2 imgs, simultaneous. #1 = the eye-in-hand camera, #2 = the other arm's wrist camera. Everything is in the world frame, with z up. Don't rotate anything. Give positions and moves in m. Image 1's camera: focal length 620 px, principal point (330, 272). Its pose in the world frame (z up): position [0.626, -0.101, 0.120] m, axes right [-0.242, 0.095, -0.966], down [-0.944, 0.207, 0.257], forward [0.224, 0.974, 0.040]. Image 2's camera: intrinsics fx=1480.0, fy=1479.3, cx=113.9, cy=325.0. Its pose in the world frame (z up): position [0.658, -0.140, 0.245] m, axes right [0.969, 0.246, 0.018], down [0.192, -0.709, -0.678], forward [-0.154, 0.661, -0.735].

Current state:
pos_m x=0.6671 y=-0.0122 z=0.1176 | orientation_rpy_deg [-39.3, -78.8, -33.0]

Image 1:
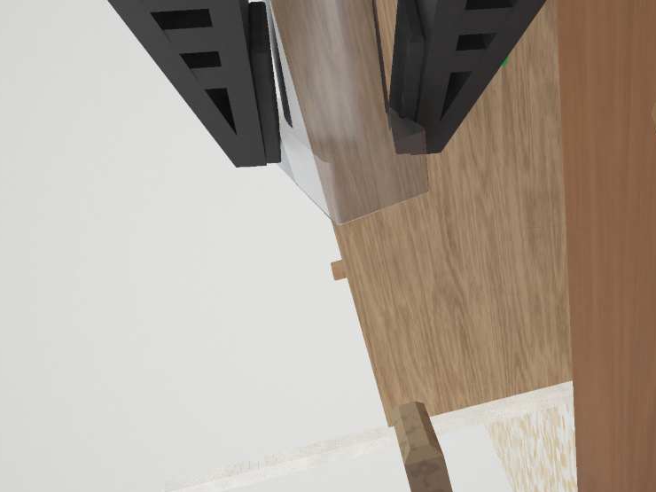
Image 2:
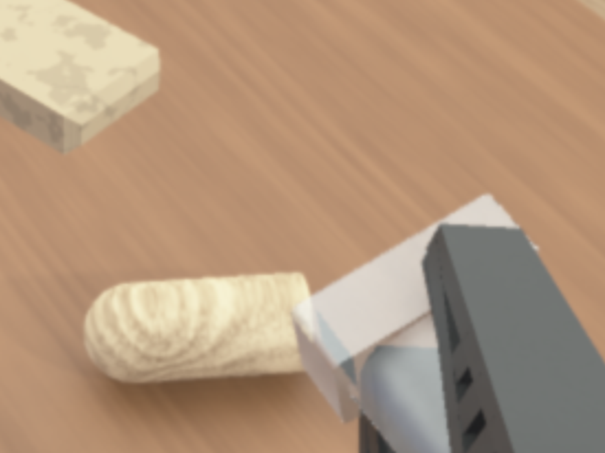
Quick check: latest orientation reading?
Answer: [-39.3, -78.8, -33.0]
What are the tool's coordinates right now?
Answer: x=0.6671 y=-0.0122 z=0.1176
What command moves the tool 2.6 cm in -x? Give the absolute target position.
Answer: x=0.6411 y=-0.0122 z=0.1176
